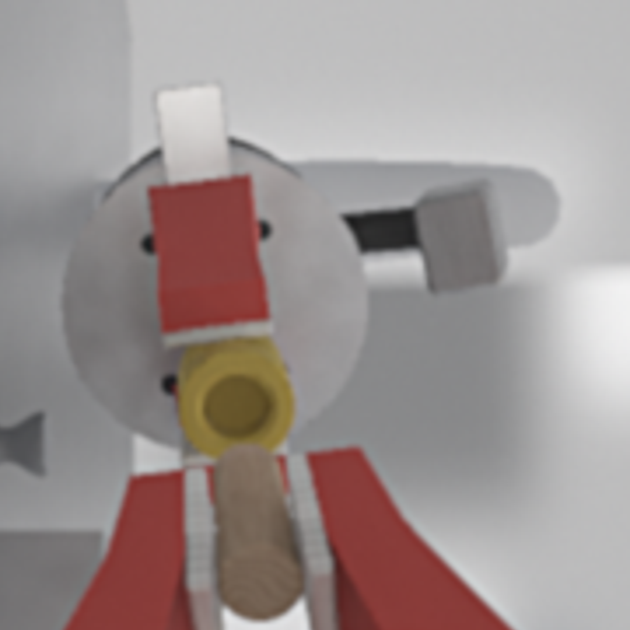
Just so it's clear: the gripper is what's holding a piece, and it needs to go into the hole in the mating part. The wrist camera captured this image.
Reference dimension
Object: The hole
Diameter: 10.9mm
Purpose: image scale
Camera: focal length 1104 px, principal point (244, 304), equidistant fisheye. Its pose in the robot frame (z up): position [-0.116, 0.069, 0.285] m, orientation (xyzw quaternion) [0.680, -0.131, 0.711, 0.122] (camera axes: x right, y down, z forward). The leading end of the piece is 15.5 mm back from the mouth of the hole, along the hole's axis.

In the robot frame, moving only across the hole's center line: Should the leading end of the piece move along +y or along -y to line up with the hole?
+y
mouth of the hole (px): (237, 409)
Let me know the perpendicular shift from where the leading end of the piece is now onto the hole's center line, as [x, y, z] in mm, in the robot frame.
[1.0, 5.5, -0.7]
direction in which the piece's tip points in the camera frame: [-0.04, -0.19, 0.98]
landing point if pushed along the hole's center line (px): (242, 442)
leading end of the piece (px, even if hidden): (246, 475)
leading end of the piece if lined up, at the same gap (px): (241, 438)
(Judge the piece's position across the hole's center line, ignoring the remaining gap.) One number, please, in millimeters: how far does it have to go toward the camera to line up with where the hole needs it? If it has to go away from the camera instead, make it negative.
+5.7 mm
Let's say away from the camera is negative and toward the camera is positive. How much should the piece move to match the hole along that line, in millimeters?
+5.7 mm
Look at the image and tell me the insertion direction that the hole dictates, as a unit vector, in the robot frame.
[0.99, -0.17, 0.00]
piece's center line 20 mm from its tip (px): (253, 526)
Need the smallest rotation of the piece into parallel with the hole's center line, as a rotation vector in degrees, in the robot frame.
[0, 0, 0]
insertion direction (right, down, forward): [-0.05, -0.18, 0.98]
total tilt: 0 degrees
